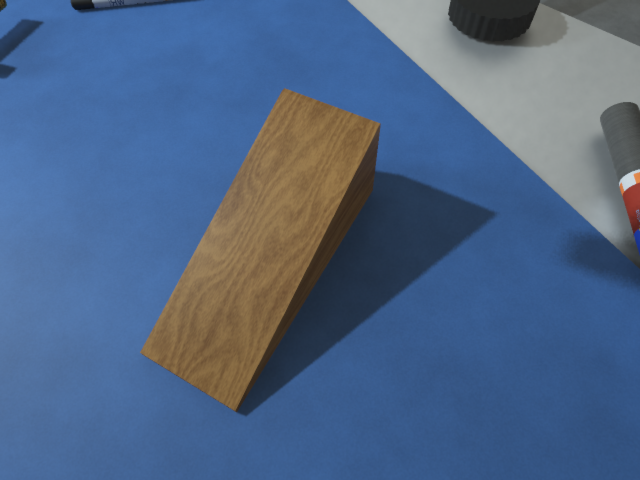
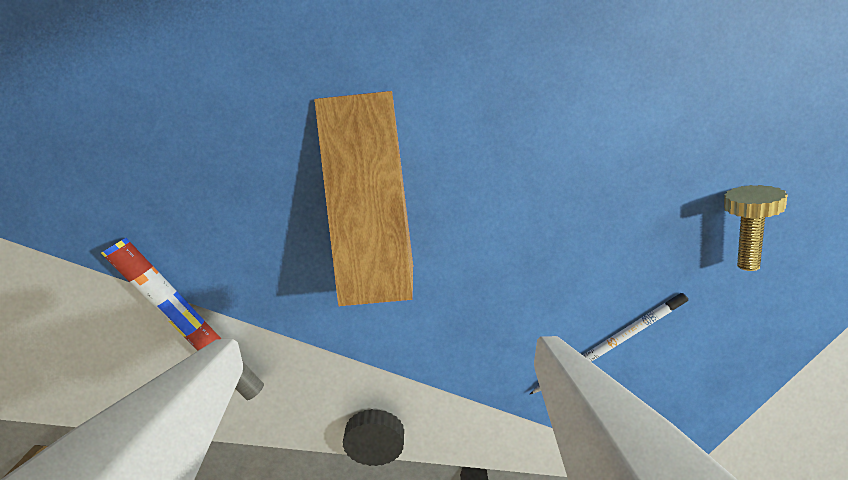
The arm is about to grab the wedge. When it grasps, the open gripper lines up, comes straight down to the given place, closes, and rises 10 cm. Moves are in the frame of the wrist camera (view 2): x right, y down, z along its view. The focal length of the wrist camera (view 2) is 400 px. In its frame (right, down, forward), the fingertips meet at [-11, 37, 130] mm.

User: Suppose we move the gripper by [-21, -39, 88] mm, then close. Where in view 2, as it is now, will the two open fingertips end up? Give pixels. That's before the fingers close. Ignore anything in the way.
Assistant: [276, 235] and [451, 234]

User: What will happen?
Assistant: The fingers miss it, and close on air.

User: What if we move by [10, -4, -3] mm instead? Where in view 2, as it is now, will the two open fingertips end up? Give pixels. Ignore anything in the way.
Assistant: [266, 342] and [568, 340]

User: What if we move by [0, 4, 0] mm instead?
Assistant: [240, 364] and [535, 361]

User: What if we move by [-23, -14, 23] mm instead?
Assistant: [207, 301] and [458, 299]

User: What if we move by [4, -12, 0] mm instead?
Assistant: [253, 317] and [547, 315]
